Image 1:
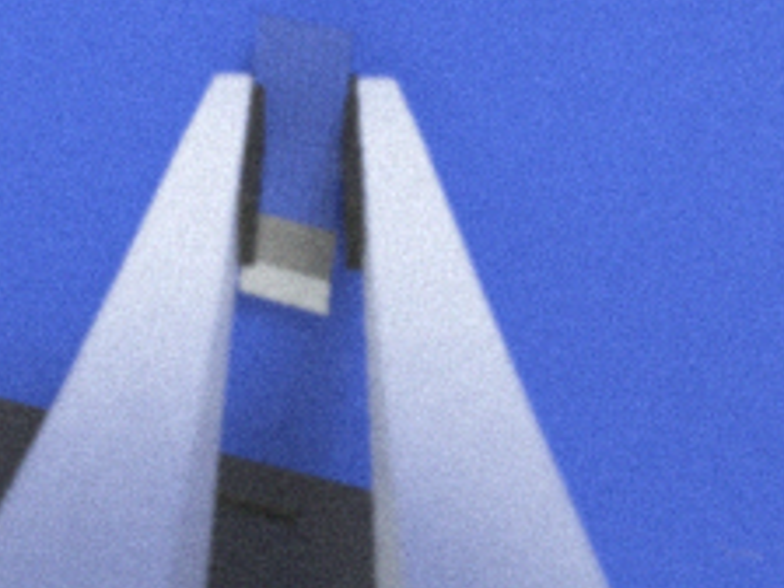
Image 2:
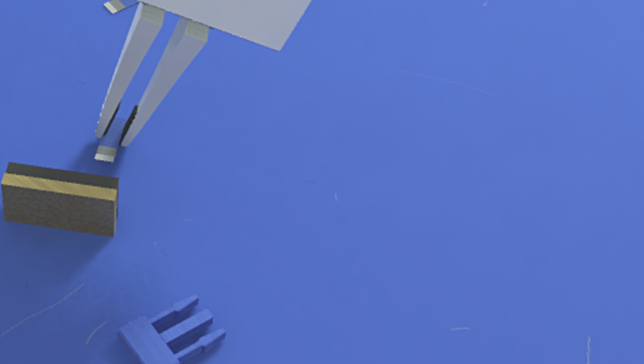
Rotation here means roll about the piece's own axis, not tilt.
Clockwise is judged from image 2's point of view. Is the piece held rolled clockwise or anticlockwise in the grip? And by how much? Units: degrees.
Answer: anticlockwise, 19°
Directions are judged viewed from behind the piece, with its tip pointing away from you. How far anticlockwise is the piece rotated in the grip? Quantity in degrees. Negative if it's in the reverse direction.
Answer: -19
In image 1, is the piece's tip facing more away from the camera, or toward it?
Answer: away
